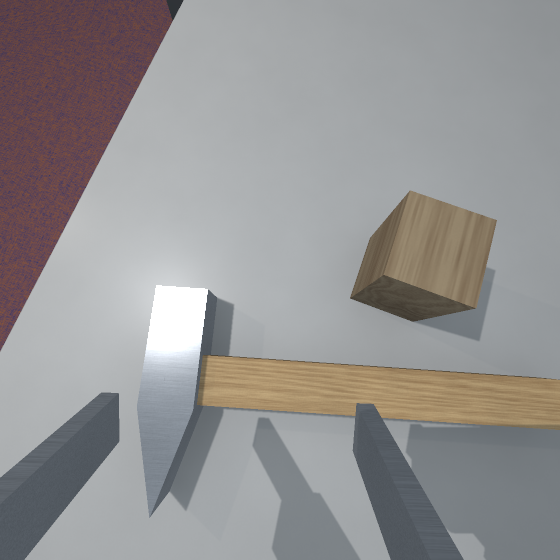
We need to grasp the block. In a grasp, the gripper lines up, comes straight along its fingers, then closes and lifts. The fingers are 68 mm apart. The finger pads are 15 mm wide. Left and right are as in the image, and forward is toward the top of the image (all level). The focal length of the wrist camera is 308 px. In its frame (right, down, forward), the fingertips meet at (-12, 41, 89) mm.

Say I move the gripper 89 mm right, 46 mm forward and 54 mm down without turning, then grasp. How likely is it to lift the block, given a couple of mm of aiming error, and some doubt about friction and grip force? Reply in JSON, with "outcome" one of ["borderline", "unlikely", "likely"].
{"outcome": "likely"}
